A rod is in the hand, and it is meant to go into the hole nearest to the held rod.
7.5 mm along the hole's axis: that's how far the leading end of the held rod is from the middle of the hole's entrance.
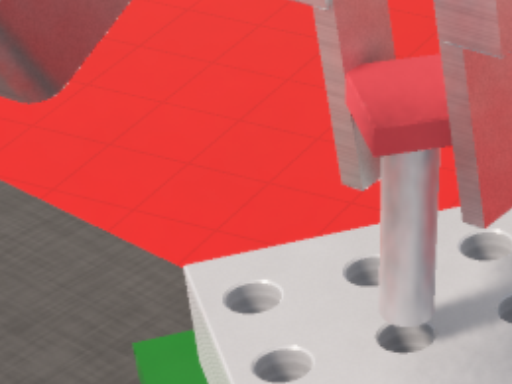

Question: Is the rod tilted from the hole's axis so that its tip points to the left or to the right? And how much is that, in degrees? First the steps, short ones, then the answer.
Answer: Tip at (406,309)
50 mm back along its center line: (411,131)
If it were straight, that would be at (387,122)
The difference has a component of 22.6 px to the right
At about 4.72 px/mm, that's 22.6 / 4.72 = 4.8 mm
Its tail end leans asin(4.8 / 50) = 6° that way, so its tip points to the left
=> 6° left
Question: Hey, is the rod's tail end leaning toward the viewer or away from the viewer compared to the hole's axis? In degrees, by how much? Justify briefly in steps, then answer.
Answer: If it were straight, the rod would be seen about 55° from end-on
It's seen about 50° from end-on
Its tail end leans 55 - 50 = 5° toward the viewer, so its tip points away from the viewer
=> 5° toward
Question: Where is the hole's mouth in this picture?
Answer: (406,334)
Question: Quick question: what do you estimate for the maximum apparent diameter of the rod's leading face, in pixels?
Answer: 55
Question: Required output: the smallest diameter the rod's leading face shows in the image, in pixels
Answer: 34
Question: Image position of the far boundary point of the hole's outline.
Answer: (405,318)
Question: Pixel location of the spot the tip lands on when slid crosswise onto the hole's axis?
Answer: (404,308)
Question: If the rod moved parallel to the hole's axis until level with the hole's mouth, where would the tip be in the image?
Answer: (409,336)
